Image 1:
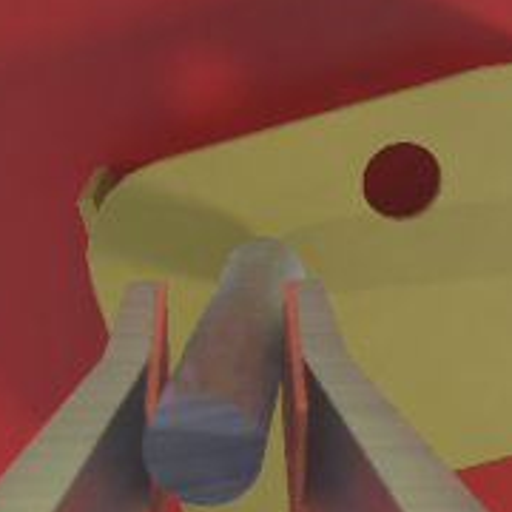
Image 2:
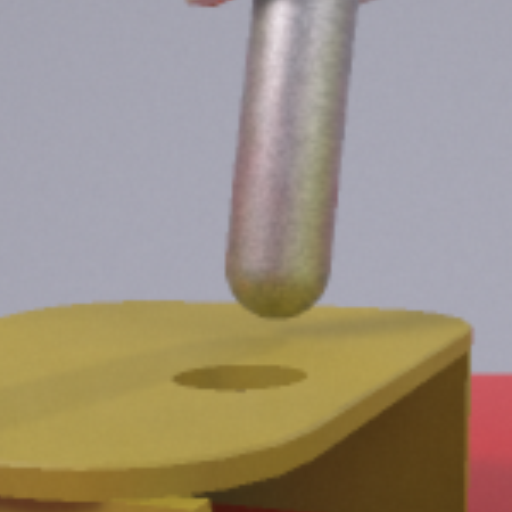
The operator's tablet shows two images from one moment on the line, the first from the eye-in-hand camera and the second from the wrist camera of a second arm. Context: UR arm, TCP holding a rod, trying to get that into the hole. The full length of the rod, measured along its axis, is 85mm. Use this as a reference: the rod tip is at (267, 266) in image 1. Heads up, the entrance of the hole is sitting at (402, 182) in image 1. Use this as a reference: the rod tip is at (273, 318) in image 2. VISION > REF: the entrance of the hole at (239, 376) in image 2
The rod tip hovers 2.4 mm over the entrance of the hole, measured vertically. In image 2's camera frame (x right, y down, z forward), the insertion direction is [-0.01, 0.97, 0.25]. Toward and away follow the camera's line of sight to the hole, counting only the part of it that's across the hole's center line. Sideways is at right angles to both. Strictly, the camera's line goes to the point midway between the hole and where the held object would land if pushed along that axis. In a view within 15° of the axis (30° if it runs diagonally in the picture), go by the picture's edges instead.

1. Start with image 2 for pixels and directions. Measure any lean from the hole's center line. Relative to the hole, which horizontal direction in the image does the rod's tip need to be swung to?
Right
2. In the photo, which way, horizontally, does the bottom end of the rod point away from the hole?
Left
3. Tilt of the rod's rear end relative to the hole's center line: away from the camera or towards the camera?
Away
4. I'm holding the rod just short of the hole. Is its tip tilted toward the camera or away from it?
Toward the camera.
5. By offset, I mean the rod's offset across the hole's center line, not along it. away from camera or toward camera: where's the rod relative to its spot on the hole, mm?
away from camera, 29 mm
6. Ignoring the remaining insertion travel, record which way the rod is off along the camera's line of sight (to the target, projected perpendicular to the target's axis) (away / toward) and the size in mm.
Away, 29 mm
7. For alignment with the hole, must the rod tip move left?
Yes
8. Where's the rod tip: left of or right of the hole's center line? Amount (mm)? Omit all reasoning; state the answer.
Right, 4 mm
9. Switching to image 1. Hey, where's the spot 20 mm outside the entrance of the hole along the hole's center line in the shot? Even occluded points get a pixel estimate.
(419, 207)
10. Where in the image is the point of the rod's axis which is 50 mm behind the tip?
(237, 353)
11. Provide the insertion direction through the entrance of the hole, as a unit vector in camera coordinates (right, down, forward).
[-0.02, -0.32, 0.95]
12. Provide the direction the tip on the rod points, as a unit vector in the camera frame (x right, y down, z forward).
[0.11, -0.29, 0.95]
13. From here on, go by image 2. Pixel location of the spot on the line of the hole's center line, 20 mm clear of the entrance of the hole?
(237, 195)
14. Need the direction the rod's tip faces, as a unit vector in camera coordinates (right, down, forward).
[-0.10, 0.98, 0.15]
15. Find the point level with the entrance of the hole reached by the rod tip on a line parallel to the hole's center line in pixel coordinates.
(273, 336)
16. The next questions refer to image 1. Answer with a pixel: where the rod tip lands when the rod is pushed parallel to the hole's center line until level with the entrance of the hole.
(267, 262)
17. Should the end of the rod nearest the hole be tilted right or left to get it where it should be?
left
